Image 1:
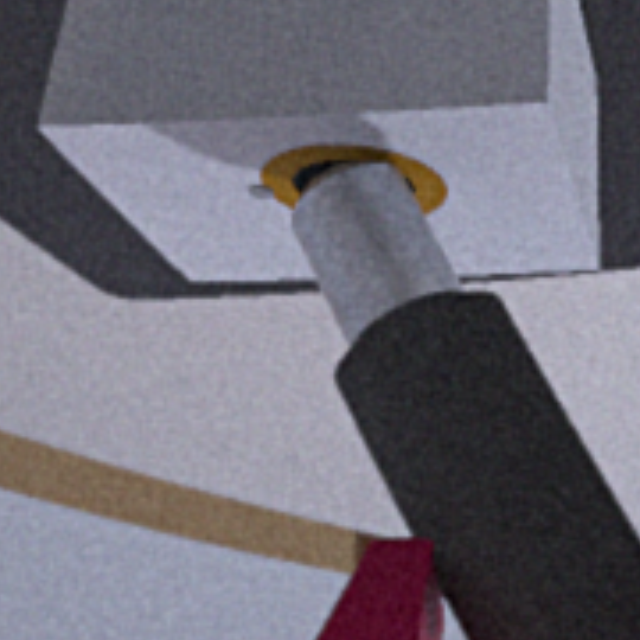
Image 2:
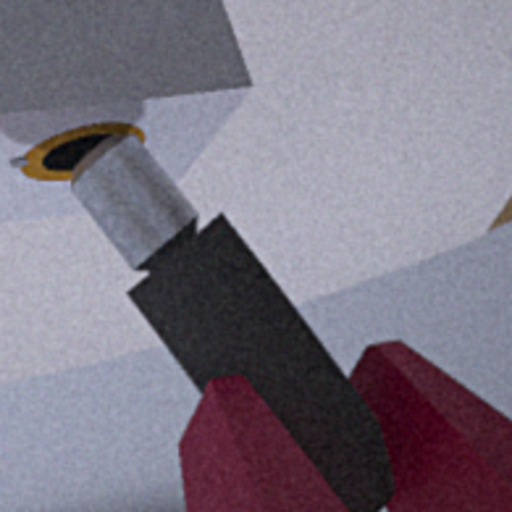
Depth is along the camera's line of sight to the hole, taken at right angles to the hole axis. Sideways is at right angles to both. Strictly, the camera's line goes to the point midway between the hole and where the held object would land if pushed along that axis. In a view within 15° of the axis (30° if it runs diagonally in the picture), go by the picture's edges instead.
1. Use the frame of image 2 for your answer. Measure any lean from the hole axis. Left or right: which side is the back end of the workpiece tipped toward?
Right
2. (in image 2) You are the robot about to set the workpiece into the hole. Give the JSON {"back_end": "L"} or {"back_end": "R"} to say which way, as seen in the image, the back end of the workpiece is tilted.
{"back_end": "R"}
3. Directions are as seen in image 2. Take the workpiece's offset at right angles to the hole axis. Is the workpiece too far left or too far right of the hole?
right
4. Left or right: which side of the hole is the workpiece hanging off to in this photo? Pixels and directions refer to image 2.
right
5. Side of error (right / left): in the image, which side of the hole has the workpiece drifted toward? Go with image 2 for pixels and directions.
Right
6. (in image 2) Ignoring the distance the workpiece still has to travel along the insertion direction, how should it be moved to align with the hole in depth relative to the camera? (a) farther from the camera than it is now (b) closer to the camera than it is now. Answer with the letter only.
a
